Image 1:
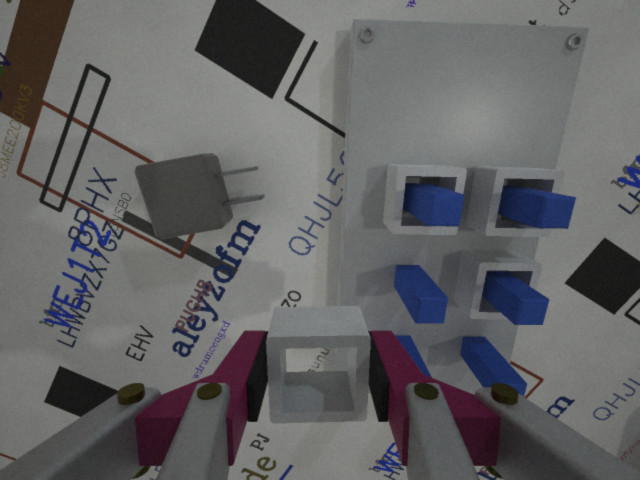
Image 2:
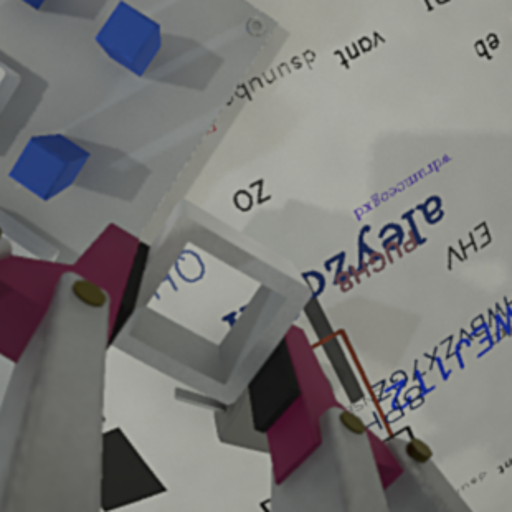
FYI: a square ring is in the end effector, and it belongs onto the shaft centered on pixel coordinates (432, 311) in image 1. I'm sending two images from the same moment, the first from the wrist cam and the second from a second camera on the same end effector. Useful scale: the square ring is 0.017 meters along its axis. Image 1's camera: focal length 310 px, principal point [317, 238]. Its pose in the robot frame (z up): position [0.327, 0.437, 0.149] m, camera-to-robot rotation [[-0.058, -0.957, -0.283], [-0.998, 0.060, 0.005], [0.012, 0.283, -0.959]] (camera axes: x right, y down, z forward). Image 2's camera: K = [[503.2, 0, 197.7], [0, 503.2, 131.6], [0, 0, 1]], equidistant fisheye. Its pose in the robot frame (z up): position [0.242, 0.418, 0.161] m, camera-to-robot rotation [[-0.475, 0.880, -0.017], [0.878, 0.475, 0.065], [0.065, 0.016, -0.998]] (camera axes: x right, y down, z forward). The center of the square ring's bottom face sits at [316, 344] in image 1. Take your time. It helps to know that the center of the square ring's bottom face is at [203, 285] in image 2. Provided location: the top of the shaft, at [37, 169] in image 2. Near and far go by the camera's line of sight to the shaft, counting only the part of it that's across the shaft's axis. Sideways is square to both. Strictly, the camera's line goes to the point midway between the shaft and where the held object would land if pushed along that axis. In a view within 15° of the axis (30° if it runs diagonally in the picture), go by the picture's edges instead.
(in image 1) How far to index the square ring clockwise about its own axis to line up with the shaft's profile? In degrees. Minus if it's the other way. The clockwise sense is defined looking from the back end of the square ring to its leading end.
1.5
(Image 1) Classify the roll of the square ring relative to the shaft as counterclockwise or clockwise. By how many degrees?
Counterclockwise, 1.5°
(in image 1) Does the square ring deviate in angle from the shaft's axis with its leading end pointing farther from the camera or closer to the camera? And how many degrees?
Farther, 1.6°
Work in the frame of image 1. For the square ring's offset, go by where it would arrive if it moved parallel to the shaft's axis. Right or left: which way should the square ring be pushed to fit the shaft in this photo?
It should be pushed to the right.
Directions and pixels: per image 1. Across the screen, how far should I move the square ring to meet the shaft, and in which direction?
40.8 mm to the right
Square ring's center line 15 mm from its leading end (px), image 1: [318, 376]
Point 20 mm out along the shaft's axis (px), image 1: [455, 344]
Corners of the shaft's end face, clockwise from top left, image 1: [421, 299], [446, 300], [443, 322], [418, 322]
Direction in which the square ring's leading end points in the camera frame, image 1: [-0.03, -0.25, 0.97]
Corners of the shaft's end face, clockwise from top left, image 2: [31, 141], [64, 163], [44, 197], [11, 174]
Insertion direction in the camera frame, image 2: [-0.07, -0.02, 1.00]
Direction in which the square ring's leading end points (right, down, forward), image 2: [-0.03, -0.04, 1.00]
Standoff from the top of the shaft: 1.80 cm
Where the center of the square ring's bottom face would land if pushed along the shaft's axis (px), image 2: [197, 261]
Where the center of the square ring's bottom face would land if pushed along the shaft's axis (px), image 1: [316, 314]
